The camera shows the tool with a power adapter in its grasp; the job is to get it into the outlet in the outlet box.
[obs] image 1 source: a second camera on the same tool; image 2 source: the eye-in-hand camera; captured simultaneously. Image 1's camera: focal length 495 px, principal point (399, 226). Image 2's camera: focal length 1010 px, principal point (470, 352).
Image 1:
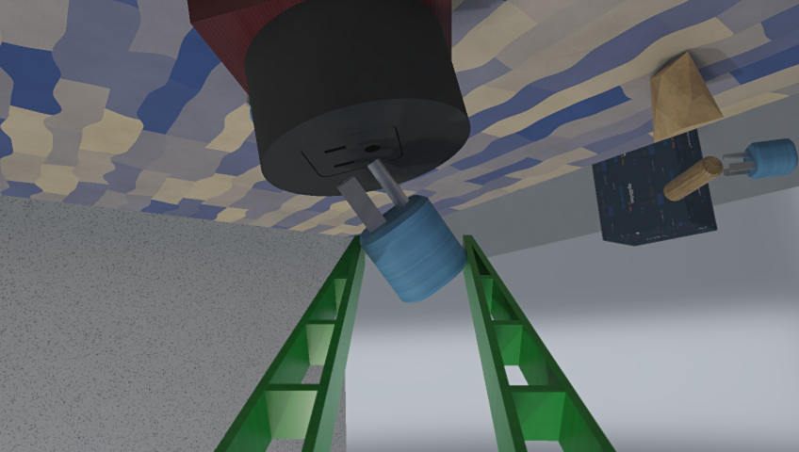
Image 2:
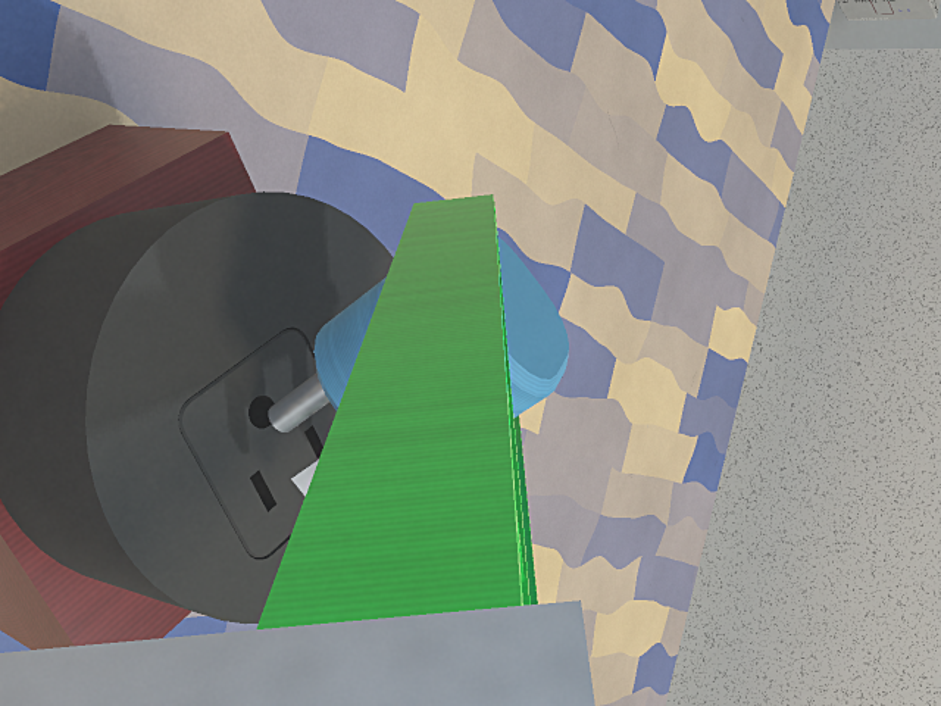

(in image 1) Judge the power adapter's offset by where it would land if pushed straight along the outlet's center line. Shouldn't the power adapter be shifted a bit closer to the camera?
No
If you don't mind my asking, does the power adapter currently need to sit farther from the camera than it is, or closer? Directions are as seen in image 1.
farther
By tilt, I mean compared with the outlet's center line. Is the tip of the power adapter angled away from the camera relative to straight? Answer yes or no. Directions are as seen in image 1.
no
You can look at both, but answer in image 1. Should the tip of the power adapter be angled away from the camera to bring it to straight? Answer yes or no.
yes
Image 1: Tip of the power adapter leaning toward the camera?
Yes
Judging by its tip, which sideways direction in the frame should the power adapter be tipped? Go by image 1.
Right
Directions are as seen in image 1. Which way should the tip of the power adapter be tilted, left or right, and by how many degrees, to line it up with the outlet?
Right, 24 degrees
